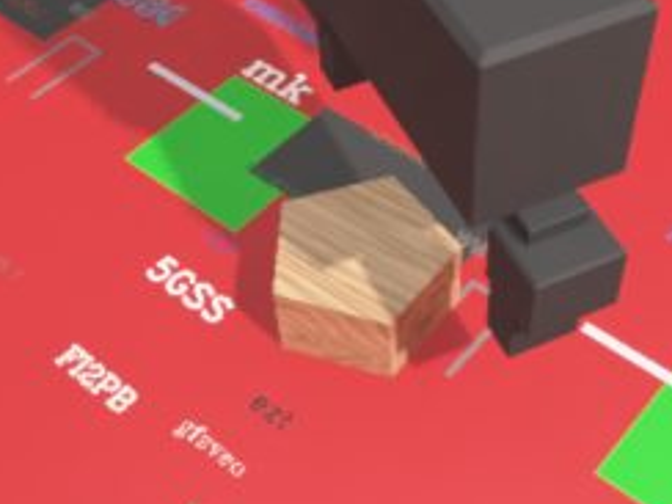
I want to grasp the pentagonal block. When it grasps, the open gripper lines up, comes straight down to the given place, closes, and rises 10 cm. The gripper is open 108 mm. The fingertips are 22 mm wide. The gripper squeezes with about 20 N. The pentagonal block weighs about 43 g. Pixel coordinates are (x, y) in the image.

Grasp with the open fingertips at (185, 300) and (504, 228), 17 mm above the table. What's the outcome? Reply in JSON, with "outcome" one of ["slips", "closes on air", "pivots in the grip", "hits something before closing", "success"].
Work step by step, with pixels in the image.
Way in: clear.
The fingers overlap it by 12 mm from their tips.
Width at the pads: 58 mm
Once gripped, the pads press on it about 20° from head-on.
Weight: about 43 g
Center of mass: (361, 274), 3 mm horizontally from the middle of where it's gripped
The pads can hold that.
Answer: {"outcome": "success"}
